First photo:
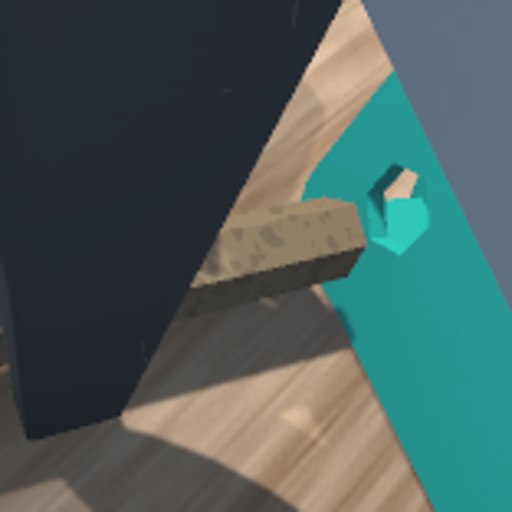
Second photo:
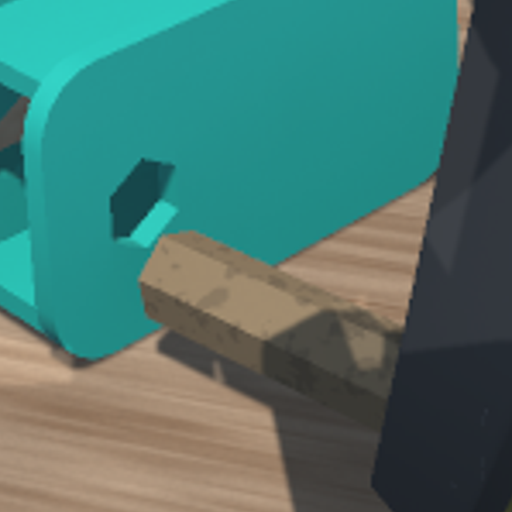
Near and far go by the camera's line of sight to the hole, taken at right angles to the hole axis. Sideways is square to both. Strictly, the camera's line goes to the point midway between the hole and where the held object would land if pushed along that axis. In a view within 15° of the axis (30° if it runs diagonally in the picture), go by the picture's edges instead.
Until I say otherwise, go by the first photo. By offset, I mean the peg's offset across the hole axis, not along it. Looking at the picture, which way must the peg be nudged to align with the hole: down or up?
Up
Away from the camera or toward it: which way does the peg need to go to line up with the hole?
toward
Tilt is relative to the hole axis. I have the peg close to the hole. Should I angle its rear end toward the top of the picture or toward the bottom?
Top
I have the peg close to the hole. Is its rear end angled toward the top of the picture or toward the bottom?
Bottom
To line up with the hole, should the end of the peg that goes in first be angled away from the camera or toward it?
toward
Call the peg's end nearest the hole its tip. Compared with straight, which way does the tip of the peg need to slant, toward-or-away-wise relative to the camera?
Toward the camera
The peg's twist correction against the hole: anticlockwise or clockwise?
The twist correction is clockwise.
